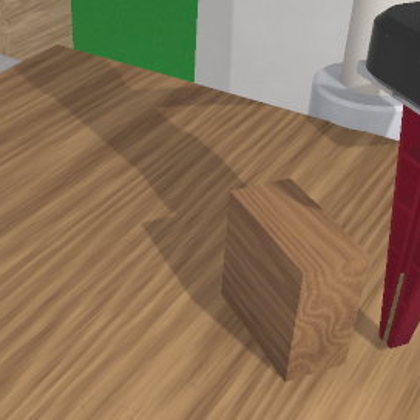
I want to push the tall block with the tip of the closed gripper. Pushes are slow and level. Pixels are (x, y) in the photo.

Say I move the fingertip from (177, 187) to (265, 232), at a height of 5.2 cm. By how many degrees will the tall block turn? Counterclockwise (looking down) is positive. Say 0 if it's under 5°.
0
